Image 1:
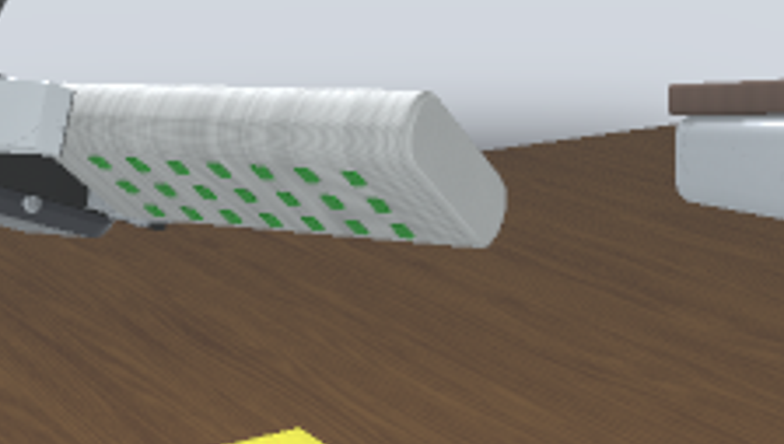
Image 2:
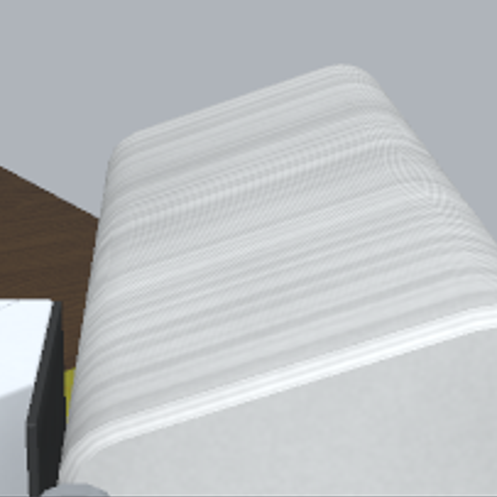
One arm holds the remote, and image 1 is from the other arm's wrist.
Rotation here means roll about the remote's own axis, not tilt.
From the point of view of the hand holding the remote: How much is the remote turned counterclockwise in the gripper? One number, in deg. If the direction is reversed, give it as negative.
19
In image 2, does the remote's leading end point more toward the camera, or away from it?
away
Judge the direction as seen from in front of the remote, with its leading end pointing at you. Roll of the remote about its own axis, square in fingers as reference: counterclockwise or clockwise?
clockwise
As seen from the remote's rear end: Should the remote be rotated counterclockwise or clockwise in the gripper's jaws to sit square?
clockwise
